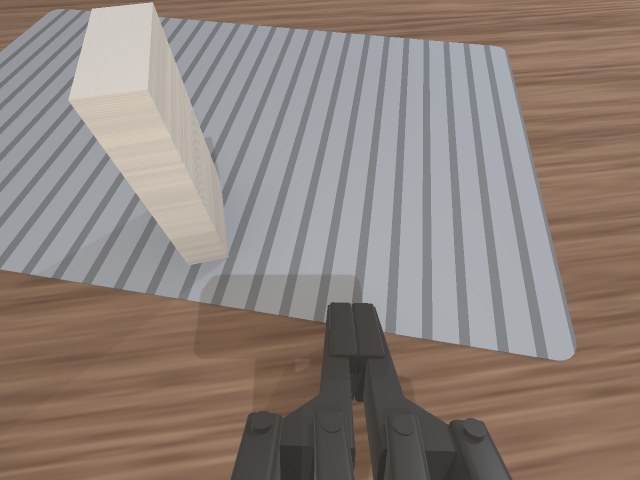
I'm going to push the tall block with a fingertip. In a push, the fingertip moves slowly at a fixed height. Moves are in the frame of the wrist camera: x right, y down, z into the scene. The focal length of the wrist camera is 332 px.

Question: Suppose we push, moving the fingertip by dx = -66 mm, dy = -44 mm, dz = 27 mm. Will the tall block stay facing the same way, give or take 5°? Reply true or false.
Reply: false
